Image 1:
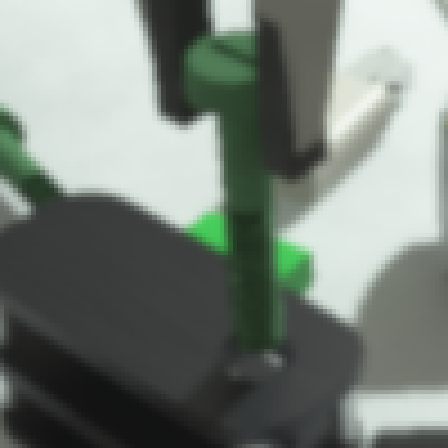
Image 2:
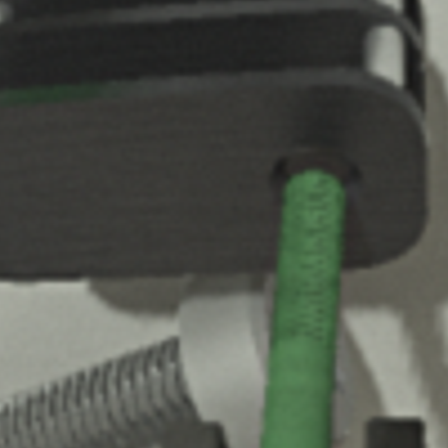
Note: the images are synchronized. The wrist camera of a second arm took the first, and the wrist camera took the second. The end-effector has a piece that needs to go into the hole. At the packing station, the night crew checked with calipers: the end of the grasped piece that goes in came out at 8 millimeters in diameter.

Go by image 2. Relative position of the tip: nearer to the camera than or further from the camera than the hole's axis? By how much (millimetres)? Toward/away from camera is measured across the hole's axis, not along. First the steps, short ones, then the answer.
Image 2: tip at [314, 193], hole at [316, 183]
Image 1: tip at [258, 338], hole at [255, 354]
Let g be the gap along the axis, d the offset away from image 2's camera, and s the offset to the right in image 2
s ≈ -0.1 mm
In image 2 it looks 1.4 mm out along the axis: 0.65 g + 0.76 d = 1.4
In image 1 it looks 2.5 mm out along the axis: 0.76 g - 0.39 d - 0.52 s = 2.5
Solving: g = 2.9 mm, d = -0.6 mm
Answer: 0.6 mm nearer
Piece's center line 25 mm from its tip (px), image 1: [248, 210]
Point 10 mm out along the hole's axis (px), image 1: [253, 304]
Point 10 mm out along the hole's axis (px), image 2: [312, 234]
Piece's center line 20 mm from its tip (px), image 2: [305, 309]
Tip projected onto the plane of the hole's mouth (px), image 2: [316, 179]
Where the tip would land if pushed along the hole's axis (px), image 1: [259, 352]
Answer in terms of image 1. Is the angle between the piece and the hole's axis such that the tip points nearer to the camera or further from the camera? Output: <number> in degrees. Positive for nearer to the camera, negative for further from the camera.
-1
